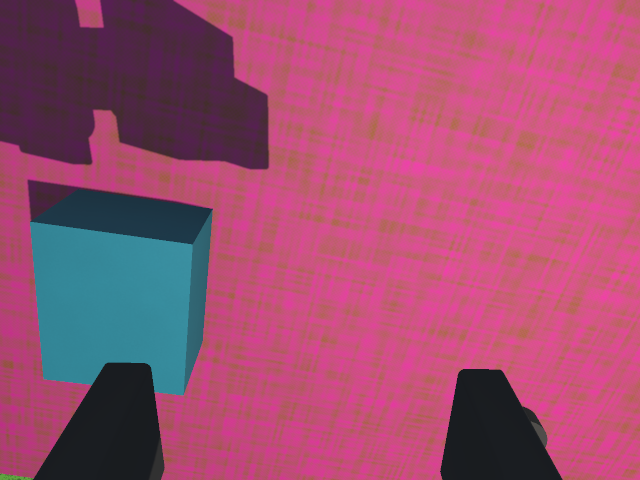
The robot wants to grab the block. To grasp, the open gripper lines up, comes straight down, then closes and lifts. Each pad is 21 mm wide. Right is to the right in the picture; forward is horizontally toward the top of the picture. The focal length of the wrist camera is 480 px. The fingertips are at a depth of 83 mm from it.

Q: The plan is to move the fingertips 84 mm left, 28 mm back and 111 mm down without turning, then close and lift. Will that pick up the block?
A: No.

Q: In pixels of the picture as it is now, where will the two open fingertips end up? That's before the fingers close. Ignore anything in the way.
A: (41, 270) and (165, 273)

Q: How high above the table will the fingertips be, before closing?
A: 35 mm

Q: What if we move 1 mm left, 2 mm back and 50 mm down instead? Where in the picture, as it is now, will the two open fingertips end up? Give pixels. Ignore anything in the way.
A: (213, 285) and (397, 289)

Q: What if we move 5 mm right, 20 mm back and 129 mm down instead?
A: (263, 232) and (378, 235)
